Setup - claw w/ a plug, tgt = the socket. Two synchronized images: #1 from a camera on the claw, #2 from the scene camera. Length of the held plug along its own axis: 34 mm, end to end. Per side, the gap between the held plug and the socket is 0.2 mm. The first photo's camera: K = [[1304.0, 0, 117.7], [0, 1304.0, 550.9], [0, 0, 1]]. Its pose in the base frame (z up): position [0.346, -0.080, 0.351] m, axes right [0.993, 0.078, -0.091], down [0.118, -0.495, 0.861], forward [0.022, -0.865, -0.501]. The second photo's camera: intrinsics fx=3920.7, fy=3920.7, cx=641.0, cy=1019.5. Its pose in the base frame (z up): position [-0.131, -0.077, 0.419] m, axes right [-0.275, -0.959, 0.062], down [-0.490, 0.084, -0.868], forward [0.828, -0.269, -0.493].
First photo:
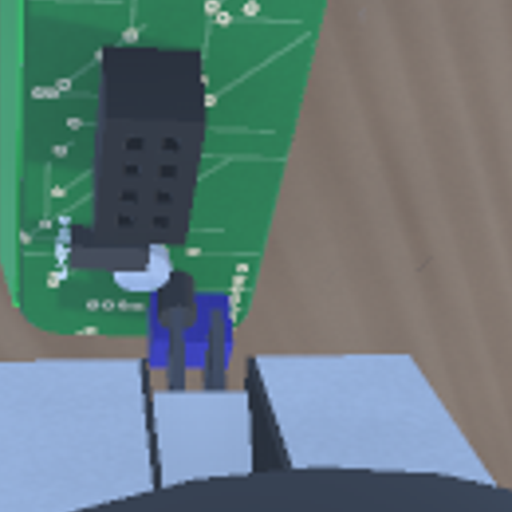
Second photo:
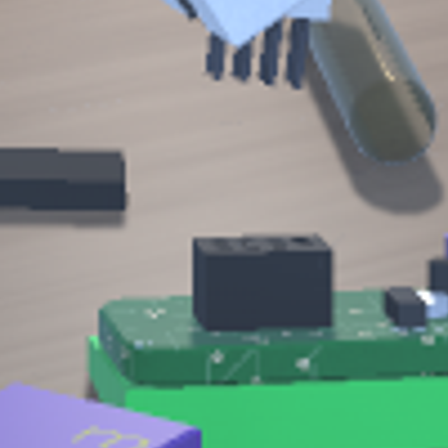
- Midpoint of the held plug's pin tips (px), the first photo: (193, 342)
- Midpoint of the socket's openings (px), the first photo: (147, 185)
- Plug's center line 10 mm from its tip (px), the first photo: (196, 439)
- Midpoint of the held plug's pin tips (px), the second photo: (253, 81)
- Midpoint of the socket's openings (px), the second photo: (262, 243)
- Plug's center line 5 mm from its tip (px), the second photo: (258, 41)
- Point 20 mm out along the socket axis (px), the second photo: (261, 86)
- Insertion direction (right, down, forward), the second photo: [-0.03, 0.92, 0.39]
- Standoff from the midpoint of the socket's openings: 20.0 mm
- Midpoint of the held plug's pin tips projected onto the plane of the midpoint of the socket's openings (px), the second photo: (254, 238)
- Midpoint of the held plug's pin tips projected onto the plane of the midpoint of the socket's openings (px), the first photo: (182, 184)

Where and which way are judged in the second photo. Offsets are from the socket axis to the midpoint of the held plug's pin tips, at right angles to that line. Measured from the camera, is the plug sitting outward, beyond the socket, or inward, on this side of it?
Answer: Outward

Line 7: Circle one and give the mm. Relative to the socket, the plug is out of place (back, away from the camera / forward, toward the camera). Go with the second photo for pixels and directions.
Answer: Back, away from the camera, 3.3 mm

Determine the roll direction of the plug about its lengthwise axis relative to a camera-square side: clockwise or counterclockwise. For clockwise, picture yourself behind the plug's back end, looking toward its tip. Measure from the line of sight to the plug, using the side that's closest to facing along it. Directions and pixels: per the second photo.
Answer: Counterclockwise

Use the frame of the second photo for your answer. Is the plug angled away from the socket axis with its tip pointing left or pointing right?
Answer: Left

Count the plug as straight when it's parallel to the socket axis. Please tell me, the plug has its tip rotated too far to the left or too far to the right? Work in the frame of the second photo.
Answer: Too far to the left.

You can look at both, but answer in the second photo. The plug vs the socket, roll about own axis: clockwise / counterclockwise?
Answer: Counterclockwise

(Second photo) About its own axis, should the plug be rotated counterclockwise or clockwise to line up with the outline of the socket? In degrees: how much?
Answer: Clockwise, 4°
